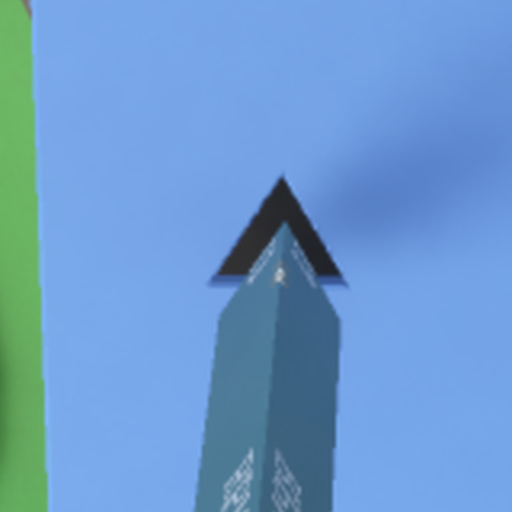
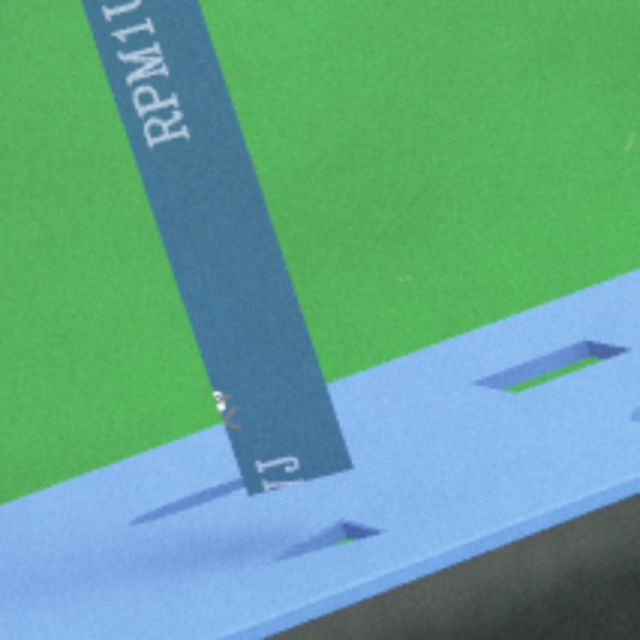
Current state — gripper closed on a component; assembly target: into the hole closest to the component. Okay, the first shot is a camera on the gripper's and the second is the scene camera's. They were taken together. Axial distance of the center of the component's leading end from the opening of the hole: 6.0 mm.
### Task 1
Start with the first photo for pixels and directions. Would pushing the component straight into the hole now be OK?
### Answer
Yes. It's lined up and straight, so push it straight in.
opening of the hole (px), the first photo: (280, 249)
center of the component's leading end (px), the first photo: (281, 286)
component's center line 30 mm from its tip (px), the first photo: (263, 489)
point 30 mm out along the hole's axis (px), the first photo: (273, 450)
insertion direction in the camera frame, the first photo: [0.07, -0.62, 0.79]
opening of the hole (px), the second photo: (328, 538)
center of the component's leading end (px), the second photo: (307, 473)
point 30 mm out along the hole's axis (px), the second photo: (223, 209)
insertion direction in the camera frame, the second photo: [0.27, 0.94, 0.21]
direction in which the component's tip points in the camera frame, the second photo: [0.27, 0.93, 0.24]
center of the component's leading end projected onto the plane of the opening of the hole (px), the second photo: (327, 538)
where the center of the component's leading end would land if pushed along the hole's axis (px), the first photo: (282, 250)
